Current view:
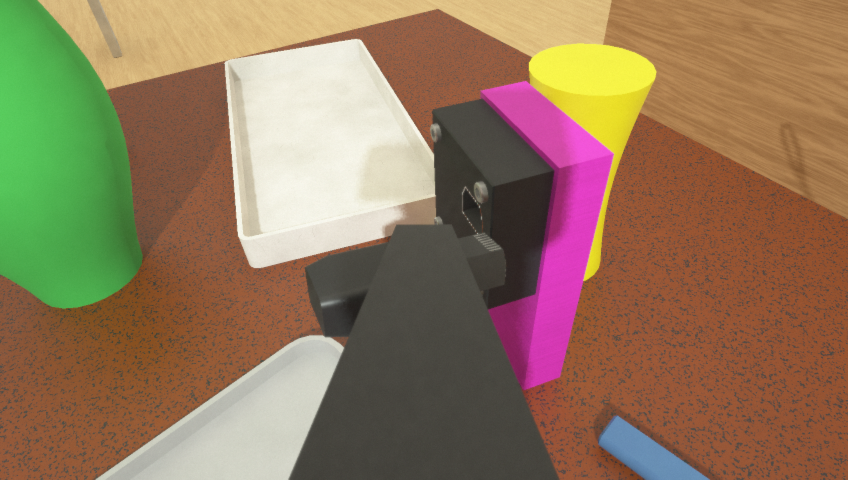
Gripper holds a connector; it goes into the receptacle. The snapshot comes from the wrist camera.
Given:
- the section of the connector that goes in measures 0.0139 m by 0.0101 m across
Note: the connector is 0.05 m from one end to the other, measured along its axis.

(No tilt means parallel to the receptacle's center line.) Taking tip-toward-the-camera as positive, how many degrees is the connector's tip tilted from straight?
-7 degrees

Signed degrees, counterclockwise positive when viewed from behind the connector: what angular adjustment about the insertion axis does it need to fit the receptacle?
-10

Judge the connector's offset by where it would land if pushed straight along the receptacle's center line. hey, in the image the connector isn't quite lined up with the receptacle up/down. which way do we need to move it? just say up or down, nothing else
up

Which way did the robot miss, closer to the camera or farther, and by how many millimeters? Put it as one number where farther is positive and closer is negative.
-12.4 mm

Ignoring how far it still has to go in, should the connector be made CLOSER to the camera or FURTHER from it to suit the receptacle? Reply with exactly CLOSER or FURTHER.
FURTHER

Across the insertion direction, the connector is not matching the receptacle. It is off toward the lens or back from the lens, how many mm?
Toward the lens, 12.4 mm.

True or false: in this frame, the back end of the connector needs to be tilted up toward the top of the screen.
False
